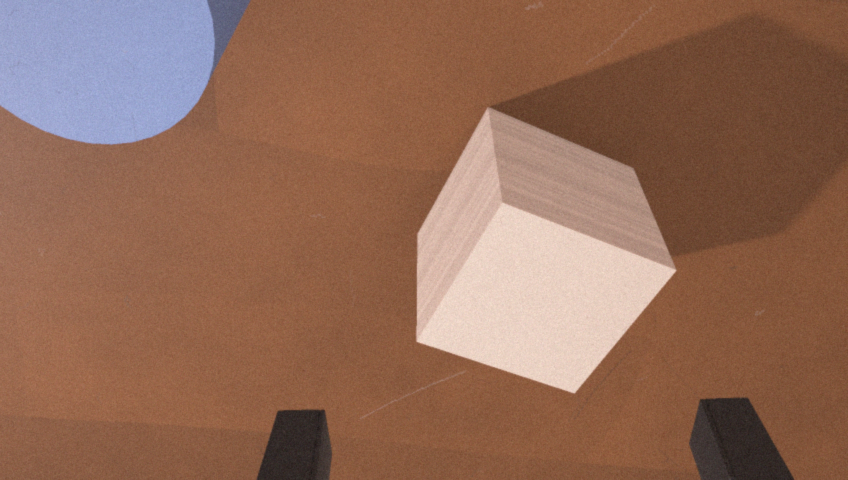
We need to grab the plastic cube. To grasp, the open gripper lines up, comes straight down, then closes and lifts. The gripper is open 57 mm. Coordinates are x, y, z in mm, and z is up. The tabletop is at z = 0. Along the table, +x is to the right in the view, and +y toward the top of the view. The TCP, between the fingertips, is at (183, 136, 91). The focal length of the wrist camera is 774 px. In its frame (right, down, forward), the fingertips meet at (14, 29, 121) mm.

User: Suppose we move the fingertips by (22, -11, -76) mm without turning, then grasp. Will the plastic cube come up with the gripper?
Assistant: No.

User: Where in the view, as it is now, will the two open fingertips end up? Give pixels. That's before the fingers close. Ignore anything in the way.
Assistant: (452, 213) and (686, 205)

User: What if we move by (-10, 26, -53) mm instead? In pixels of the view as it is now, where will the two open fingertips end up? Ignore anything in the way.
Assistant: (292, 125) and (589, 114)

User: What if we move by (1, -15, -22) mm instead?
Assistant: (351, 391) and (652, 383)

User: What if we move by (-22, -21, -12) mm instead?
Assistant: (221, 456) and (530, 448)

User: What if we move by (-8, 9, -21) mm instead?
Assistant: (290, 300) and (625, 290)

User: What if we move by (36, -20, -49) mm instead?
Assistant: (517, 315) and (774, 307)

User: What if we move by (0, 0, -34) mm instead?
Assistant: (345, 292) and (643, 283)
